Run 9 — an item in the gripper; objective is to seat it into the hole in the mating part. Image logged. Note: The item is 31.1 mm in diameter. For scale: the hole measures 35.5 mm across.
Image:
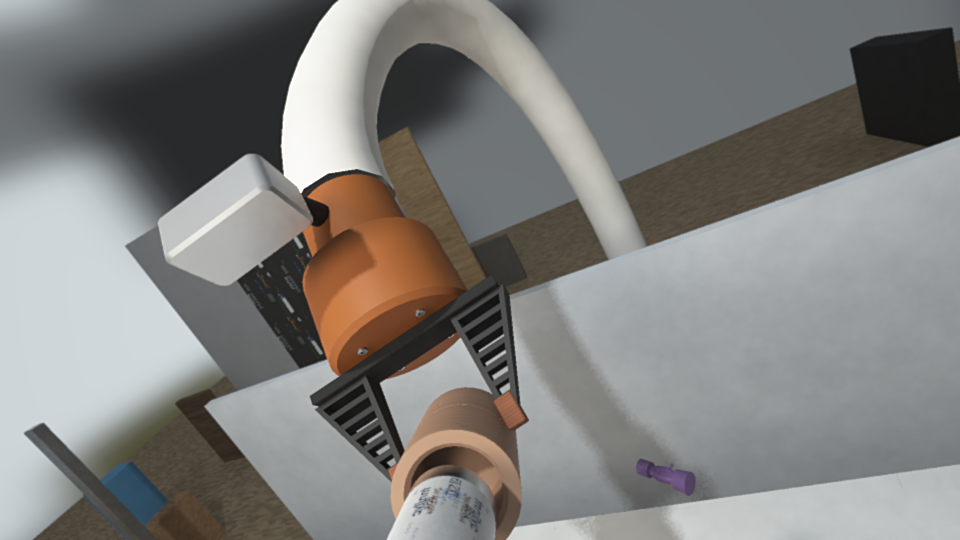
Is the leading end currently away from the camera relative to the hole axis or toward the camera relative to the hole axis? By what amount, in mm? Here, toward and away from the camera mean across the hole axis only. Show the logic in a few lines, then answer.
Leading end at [452, 506], hole at [455, 495]
Gap along the axis ≈ 11.5 mm
Pushed straight in, it lands at [455, 489]
Its miss has a component of 5.6 px toward the camera
Scale that way ≈ 2.66 px/mm
Offset = 5.6 / 2.66 = 2.1 mm
Final answer: Toward, 2.1 mm
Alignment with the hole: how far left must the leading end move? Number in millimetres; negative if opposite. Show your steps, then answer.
Leading end at [452, 506], hole at [455, 495]
Gap along the axis ≈ 11.5 mm
Pushed straight in, it lands at [455, 489]
Its miss has a component of 1.2 px left
Scale that way ≈ 2.67 px/mm
Offset = 1.2 / 2.67 = 0.4 mm
Final answer: -0.4
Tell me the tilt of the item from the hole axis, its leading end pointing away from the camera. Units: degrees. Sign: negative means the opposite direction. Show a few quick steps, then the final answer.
If it were straight, the item would be seen about 29° from end-on
It's seen about 31° from end-on
Its back end leans 31 - 29 = 2° away from the camera, so its leading end points toward the camera
Final answer: -2
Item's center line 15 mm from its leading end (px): [445, 533]
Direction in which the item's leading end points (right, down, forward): [0.09, -0.01, 1.00]
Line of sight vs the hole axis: 28°
